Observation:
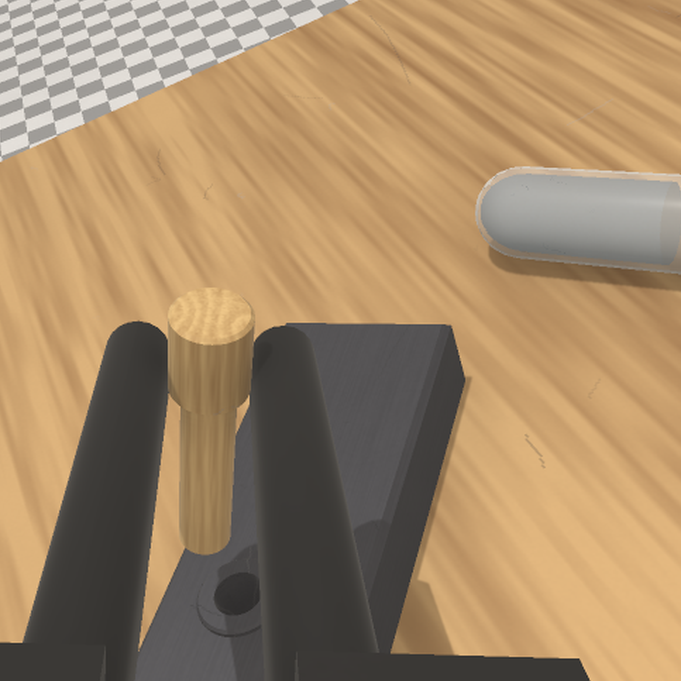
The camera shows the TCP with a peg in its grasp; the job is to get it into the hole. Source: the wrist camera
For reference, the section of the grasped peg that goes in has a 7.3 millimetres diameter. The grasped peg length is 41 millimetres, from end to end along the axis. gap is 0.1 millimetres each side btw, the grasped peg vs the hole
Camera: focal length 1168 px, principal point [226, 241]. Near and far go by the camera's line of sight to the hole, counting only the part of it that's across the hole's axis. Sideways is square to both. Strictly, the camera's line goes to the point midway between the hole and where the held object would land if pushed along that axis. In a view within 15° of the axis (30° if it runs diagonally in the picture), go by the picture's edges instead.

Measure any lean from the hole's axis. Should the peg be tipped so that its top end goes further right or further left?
left
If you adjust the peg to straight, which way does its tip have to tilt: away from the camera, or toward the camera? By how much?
Toward the camera, 8 degrees
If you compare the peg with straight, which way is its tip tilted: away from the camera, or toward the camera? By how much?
Away from the camera, 8 degrees
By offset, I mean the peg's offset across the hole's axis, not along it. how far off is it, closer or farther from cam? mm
farther, 1.5 mm
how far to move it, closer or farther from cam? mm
closer, 1.5 mm
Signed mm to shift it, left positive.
-0.8 mm
